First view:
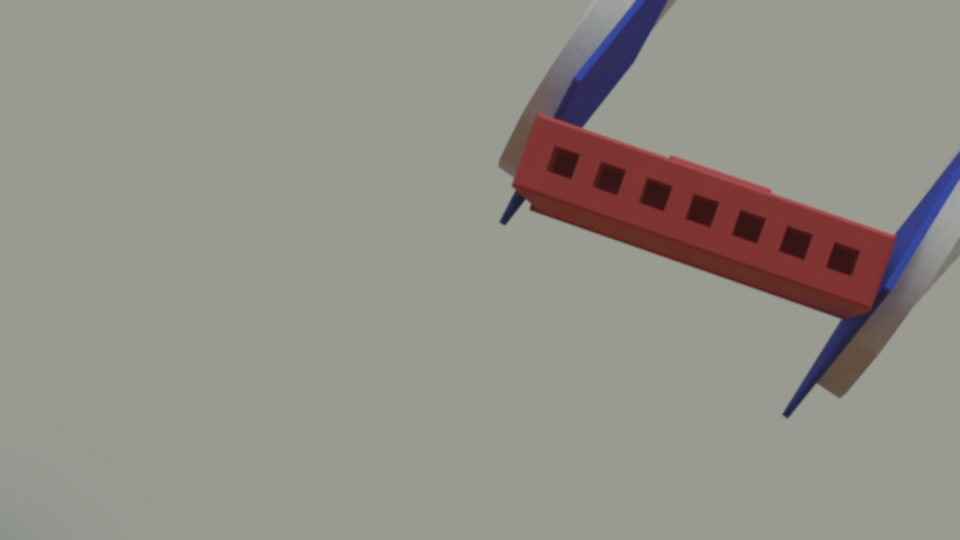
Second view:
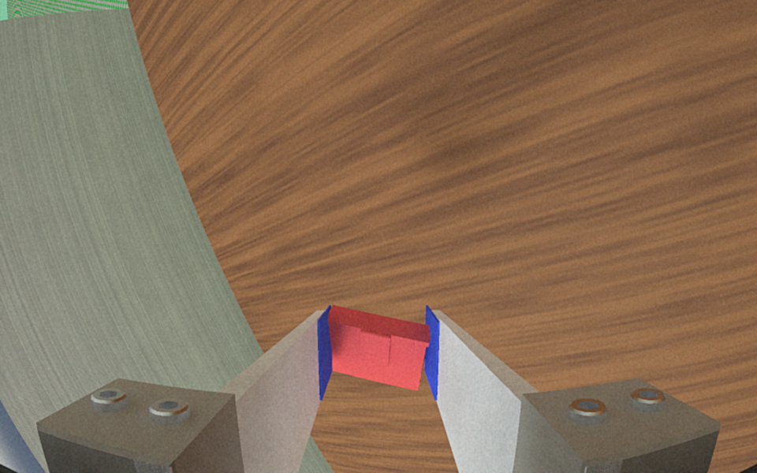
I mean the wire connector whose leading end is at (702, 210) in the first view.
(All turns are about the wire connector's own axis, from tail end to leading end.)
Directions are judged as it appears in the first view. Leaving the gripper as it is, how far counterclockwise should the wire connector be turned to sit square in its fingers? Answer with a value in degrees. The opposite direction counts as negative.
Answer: -15
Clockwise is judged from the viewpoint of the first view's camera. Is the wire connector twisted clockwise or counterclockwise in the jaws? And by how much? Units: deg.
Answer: 15° counterclockwise
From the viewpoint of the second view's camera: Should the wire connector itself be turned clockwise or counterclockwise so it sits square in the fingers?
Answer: Counterclockwise
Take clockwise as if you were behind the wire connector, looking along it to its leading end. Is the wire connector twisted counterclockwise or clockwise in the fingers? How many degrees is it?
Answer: 15° clockwise
